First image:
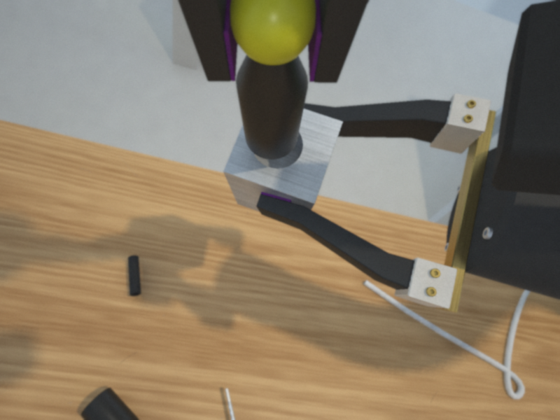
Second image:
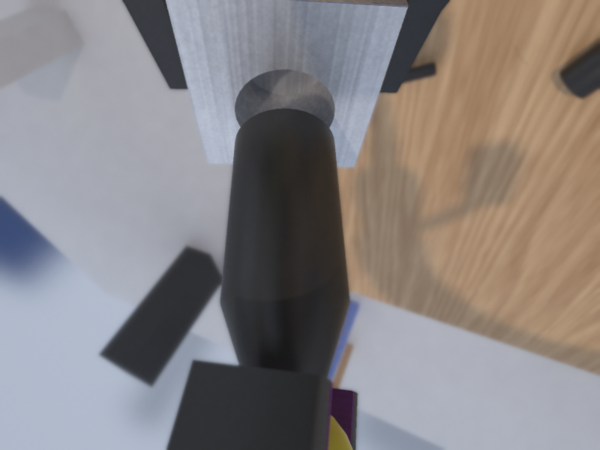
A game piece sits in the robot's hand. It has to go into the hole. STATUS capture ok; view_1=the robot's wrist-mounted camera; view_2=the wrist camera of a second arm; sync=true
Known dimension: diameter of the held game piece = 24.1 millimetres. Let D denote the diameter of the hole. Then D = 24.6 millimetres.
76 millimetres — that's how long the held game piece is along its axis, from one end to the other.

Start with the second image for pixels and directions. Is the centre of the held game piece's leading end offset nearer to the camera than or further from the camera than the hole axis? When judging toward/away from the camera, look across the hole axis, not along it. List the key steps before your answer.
The second image: leading end at (285,146), hole at (285,114)
The first image: leading end at (271,135), hole at (277,144)
Let g be the gap along the axis, d the offset away from the second image's camera, and s the offset to the right in the second image
s ≈ 0.0 mm
In the second image it looks 7.5 mm out along the axis: 0.67 g + 0.75 d = 7.5
In the first image it looks -3.0 mm across the axis (right is positive): -0.97 d - 0.25 s = -3.0
Solving: g = 7.7 mm, d = 3.1 mm
So: further
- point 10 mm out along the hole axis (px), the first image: (278,134)
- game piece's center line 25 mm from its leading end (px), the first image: (271,105)
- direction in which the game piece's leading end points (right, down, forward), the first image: [-0.02, 0.20, 0.98]
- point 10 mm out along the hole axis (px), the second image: (285,144)
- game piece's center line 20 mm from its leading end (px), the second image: (285,216)
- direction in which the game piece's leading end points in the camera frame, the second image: [-0.02, -0.87, 0.49]
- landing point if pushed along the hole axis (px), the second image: (285,123)
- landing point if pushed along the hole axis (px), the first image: (271,142)
